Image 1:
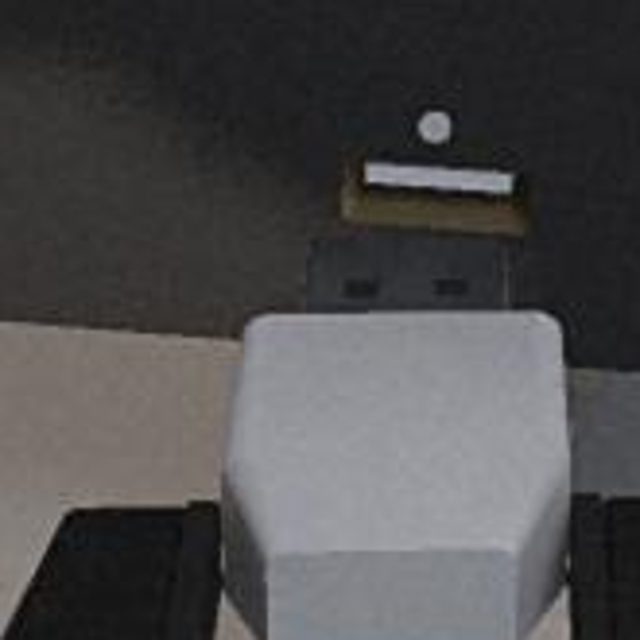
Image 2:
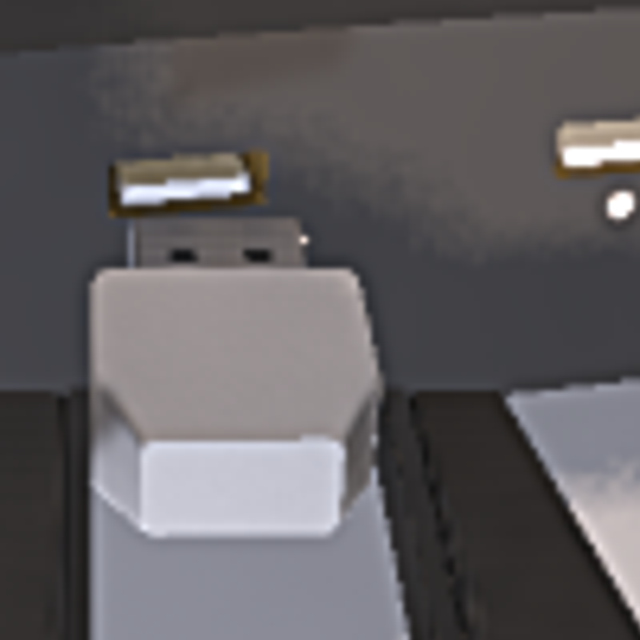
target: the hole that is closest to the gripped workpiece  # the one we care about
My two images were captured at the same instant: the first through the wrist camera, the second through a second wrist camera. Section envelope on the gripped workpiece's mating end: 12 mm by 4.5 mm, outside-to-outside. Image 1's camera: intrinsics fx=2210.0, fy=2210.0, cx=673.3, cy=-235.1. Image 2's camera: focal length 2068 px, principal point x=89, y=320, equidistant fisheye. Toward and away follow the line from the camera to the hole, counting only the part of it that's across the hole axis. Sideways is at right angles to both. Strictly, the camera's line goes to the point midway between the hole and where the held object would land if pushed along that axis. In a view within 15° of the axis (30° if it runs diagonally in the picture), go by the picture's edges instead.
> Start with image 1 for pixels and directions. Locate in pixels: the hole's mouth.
x=435, y=196

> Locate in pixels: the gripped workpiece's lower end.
x=408, y=268

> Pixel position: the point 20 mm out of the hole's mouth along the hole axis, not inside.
x=369, y=371

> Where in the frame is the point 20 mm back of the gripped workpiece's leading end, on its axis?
x=398, y=476

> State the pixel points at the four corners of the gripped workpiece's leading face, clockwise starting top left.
x=309, y=237, x=506, y=235, x=505, y=298, x=310, y=300

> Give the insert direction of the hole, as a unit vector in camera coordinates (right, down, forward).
[0.09, -0.31, 0.95]

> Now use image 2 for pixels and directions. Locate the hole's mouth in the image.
x=188, y=184

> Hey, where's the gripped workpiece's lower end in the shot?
x=215, y=243

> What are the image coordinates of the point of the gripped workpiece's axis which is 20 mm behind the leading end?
x=231, y=395

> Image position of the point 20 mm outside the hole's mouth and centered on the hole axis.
x=251, y=324

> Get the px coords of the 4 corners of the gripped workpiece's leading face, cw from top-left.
x=132, y=215, x=299, y=216, x=296, y=270, x=131, y=270

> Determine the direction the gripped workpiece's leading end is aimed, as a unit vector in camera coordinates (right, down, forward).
[0.00, -0.52, 0.86]

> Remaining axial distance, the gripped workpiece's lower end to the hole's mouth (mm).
8.9 mm

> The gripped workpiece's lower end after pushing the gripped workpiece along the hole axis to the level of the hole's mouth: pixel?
x=188, y=184

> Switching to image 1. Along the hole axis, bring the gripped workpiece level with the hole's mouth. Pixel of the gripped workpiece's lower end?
x=435, y=196

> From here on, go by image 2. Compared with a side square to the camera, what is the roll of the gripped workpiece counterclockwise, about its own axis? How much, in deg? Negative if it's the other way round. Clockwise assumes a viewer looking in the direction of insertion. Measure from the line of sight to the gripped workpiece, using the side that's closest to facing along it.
-7.1

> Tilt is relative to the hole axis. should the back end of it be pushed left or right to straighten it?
right

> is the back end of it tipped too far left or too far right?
left

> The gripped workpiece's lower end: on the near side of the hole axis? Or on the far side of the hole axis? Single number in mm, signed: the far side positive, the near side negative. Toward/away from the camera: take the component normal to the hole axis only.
0.0

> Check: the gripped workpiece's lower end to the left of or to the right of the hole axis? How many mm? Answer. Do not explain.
0.0 mm

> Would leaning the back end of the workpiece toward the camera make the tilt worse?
Yes
